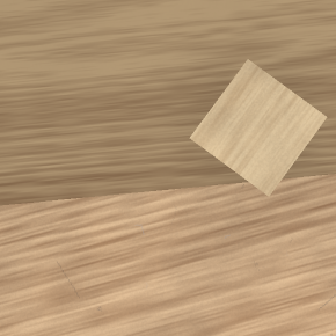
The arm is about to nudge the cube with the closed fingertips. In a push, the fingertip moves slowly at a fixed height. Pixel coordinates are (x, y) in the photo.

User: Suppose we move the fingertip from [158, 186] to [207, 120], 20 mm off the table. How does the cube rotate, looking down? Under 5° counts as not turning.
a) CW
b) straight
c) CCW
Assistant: a
